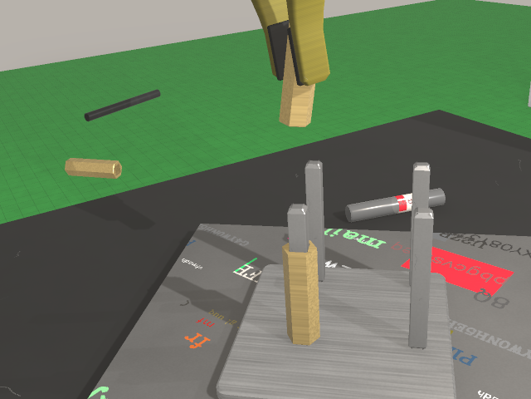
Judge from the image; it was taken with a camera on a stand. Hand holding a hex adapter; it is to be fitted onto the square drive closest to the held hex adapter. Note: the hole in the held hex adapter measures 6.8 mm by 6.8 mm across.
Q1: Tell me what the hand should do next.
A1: Tilt the hex adapter's back end 9 degrees left, pivoting on its leading end. Twist it 19 degrees clockwise, as seen from its back end. Shift the hex adapter 7 mm right and 1 mm towards the camera. Then push it straight on.
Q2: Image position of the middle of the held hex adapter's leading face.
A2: (294, 122)
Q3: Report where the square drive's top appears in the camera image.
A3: (313, 162)
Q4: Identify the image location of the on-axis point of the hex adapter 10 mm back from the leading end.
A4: (297, 97)
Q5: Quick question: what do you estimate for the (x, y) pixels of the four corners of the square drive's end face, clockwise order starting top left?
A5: (308, 159), (320, 160), (319, 164), (306, 164)
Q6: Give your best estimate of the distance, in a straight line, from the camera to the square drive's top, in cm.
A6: 25.3 cm
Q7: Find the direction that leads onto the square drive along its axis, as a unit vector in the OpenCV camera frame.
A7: [0.07, 0.90, 0.42]
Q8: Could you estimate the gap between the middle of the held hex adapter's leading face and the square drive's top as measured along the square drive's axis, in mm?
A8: 17 mm
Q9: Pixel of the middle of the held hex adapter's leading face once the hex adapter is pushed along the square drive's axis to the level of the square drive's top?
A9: (296, 162)
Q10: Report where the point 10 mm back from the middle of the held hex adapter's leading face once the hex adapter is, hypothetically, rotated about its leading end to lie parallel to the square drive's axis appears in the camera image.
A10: (293, 97)
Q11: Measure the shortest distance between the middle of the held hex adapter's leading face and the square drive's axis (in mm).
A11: 7 mm
